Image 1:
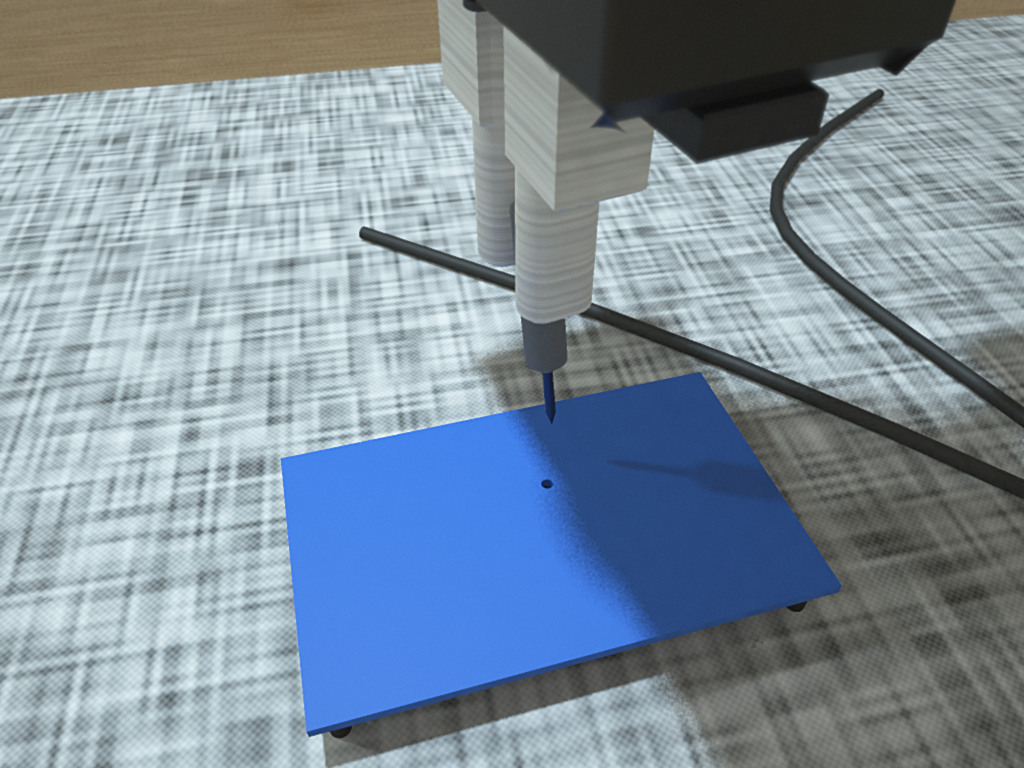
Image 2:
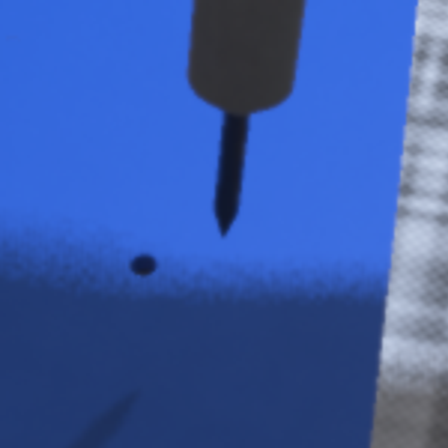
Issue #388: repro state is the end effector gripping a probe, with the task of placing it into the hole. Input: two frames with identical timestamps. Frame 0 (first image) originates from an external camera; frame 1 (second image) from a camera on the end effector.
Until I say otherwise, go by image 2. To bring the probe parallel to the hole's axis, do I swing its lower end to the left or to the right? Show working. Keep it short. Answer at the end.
Lower end at (223, 236)
20 mm back along its center line: (239, 93)
If it were straight, that would be at (221, 100)
The difference has a component of 18.4 px to the right
At about 10.34 px/mm, that's 18.4 / 10.34 = 1.8 mm
Its top leans asin(1.8 / 20) = 5° that way, so its lower end points to the left
Answer: Right
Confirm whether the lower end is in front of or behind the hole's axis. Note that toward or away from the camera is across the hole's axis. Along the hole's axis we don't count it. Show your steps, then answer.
Image 2: lower end at (223, 236), hole at (143, 264)
Image 1: lower end at (551, 423), hole at (547, 483)
Let g be the gap along the axis, d the offset away from image 2's camera, and s the offset to the right in image 2
s ≈ 9.0 mm
In image 2 it looks 2.3 mm out along the axis: 0.64 g + 0.77 d - 0.03 s = 2.3
In image 1 it looks 15.7 mm out along the axis: 0.63 g - 0.41 d + 0.66 s = 15.7
Solving: g = 11.5 mm, d = -6.2 mm
Answer: In front
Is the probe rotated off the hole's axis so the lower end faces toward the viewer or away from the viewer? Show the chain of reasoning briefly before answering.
If it were straight, the probe would be seen about 41° from end-on
It's seen about 44° from end-on
Its top leans 44 - 41 = 3° away from the viewer, so its lower end points toward the viewer
Answer: Toward
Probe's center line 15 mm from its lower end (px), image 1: (548, 379)
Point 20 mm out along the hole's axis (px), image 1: (549, 431)
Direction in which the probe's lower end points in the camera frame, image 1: [0.09, 0.75, 0.65]
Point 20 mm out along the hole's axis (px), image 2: (133, 142)
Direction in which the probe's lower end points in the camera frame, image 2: [-0.11, 0.79, 0.60]
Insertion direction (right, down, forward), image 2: [-0.03, 0.76, 0.65]
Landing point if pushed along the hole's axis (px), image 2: (224, 303)
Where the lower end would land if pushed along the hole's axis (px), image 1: (550, 452)
